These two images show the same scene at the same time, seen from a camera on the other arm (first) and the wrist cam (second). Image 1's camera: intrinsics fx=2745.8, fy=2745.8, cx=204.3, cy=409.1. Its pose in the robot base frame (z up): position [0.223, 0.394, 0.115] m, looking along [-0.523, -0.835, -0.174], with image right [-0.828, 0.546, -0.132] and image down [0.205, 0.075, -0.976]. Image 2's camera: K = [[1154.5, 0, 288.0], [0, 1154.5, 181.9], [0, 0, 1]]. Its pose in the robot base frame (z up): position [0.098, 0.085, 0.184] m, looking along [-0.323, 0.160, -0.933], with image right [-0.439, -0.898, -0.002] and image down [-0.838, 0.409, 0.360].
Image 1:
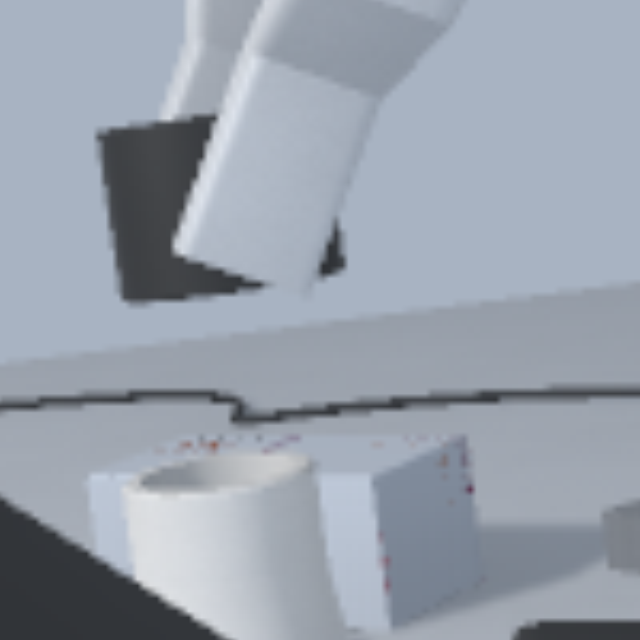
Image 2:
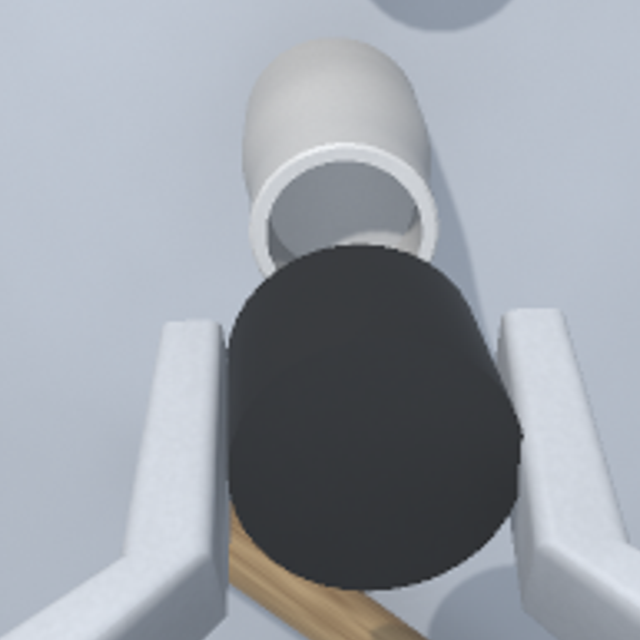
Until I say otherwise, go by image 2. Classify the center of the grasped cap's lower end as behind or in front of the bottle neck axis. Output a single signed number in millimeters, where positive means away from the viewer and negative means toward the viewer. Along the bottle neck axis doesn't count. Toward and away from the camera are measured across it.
5.0
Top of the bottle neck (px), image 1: (218, 471)
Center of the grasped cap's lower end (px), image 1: (233, 284)
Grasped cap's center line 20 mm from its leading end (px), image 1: (210, 126)
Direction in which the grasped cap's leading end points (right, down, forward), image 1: [0.14, 0.98, 0.12]
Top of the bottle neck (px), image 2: (344, 234)
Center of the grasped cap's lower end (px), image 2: (353, 358)
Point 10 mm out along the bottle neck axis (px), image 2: (347, 267)
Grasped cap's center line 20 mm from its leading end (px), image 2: (375, 462)
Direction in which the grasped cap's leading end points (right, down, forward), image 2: [-0.05, -0.36, 0.93]
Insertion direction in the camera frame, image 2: [0.00, -0.36, 0.93]
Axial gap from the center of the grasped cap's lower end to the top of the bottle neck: 23.4 mm
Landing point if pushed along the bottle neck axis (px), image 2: (344, 269)
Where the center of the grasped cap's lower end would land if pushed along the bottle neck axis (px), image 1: (257, 465)
